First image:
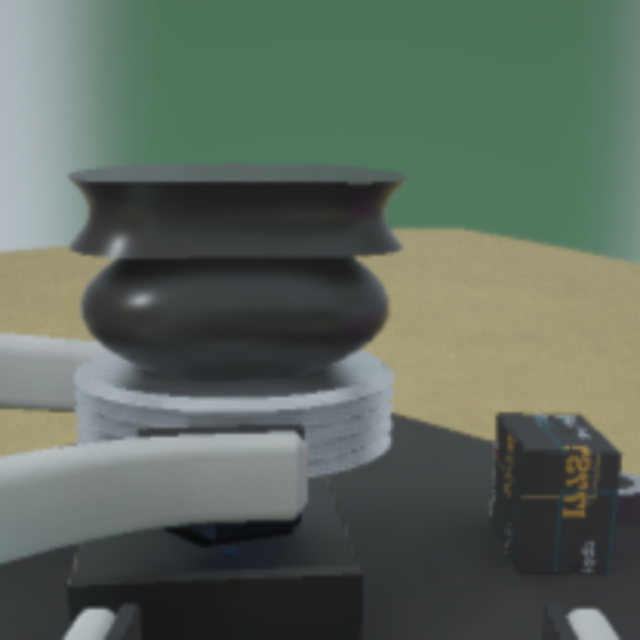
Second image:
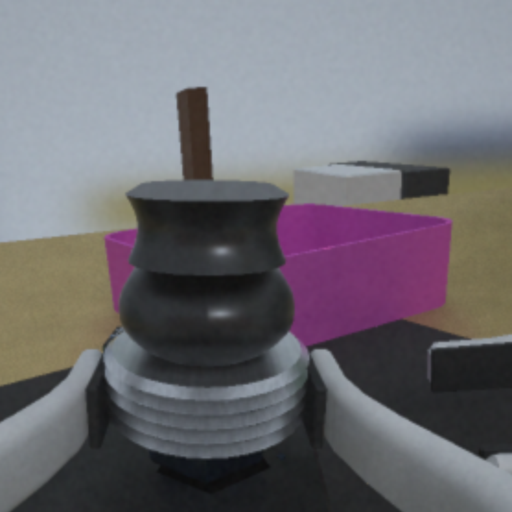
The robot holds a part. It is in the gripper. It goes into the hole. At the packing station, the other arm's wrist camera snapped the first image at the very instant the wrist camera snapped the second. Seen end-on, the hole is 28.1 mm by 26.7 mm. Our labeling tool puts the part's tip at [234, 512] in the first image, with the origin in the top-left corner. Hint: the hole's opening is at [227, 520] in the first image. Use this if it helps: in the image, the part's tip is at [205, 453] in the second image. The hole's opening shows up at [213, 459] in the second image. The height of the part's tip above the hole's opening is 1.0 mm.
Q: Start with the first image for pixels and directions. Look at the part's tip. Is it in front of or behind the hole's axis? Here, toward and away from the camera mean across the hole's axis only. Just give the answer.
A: behind
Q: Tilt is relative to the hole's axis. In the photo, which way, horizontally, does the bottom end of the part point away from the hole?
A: Left
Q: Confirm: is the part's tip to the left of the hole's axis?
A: no
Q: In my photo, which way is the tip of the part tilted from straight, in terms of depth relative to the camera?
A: Away from the camera
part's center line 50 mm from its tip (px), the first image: [236, 249]
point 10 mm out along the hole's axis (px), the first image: [225, 469]
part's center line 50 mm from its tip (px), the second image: [206, 253]
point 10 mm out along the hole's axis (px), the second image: [210, 424]
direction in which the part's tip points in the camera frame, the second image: [0.00, 0.93, 0.36]
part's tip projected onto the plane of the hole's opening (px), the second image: [206, 457]
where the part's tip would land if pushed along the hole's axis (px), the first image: [234, 517]
